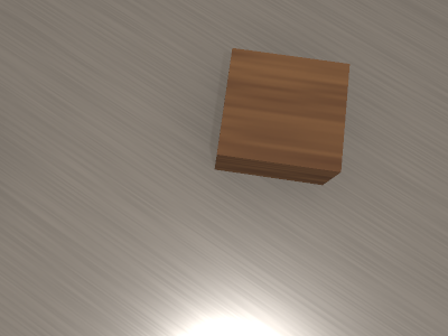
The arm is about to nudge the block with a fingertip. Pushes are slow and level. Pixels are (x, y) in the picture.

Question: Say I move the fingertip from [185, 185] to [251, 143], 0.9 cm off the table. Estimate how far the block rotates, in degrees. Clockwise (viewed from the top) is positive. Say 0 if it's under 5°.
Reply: 0
